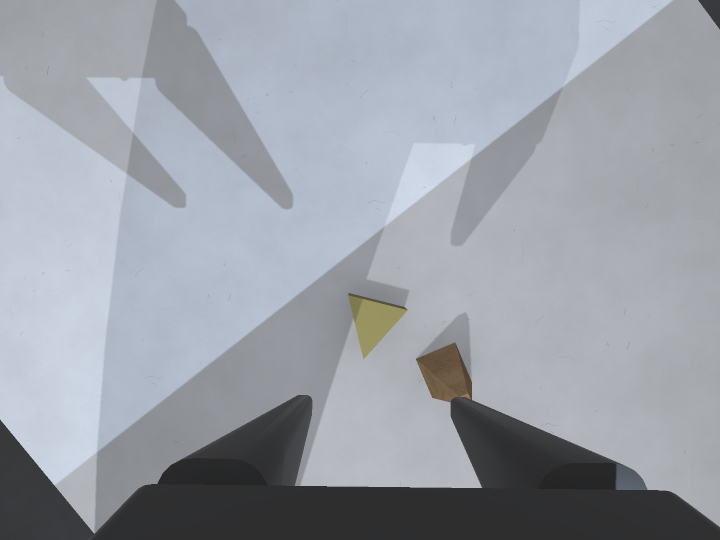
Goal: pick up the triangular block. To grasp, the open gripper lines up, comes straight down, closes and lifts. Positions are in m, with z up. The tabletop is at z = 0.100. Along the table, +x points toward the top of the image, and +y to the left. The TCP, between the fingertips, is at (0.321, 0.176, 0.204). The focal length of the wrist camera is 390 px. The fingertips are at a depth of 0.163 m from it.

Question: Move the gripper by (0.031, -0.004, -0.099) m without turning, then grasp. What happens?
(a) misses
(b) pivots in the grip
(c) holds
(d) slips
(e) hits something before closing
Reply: c

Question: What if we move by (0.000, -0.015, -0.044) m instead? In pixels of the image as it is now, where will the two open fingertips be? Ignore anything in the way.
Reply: (349, 375) and (458, 376)

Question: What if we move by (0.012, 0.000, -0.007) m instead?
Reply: (314, 373) and (447, 375)

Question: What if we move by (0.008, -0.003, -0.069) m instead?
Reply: (330, 350) and (428, 351)

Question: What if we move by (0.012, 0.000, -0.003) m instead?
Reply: (312, 377) and (449, 379)
